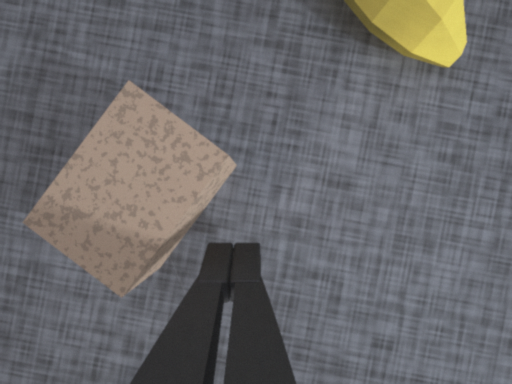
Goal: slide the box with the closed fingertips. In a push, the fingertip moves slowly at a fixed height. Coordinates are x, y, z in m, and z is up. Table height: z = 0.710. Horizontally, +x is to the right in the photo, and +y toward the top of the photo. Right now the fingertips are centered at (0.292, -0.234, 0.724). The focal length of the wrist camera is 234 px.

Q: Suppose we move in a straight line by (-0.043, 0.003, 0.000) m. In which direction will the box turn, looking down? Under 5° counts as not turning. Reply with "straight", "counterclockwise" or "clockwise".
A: clockwise

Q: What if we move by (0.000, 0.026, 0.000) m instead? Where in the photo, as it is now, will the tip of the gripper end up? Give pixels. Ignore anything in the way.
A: (234, 191)

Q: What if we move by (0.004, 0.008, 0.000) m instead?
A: (243, 234)
